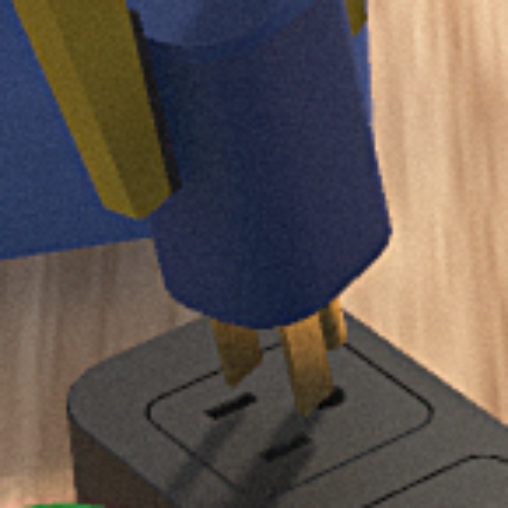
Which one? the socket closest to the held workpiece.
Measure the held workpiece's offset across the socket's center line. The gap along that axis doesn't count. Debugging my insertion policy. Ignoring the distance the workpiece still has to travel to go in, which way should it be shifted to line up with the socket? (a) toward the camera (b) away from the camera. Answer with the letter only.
a

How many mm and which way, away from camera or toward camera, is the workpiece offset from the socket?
4.3 mm away from the camera.

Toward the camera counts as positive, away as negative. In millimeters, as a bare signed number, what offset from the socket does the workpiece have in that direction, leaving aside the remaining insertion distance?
-4.3

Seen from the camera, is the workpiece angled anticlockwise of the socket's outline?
Yes

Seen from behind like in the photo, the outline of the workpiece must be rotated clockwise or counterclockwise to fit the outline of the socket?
clockwise

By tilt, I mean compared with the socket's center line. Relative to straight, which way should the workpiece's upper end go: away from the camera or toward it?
Its upper end should go away from the camera.

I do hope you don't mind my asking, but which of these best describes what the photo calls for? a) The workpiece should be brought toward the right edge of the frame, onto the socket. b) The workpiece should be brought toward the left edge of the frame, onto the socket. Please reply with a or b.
b

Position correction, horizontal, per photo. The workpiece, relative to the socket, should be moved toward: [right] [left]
Left

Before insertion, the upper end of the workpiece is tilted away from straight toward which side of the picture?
Left

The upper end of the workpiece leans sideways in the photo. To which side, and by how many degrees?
Left, 7°
